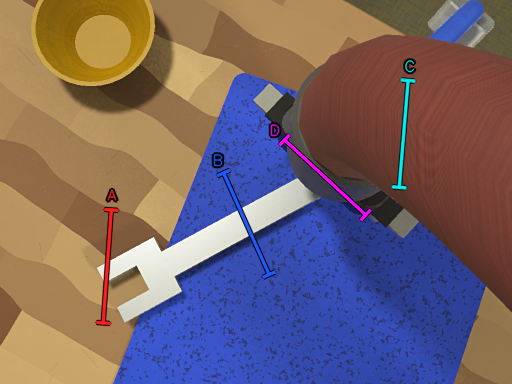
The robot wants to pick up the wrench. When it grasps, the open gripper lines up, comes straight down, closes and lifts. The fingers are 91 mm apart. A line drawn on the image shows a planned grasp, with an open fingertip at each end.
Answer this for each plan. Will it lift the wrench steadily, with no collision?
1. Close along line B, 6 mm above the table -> Yes.
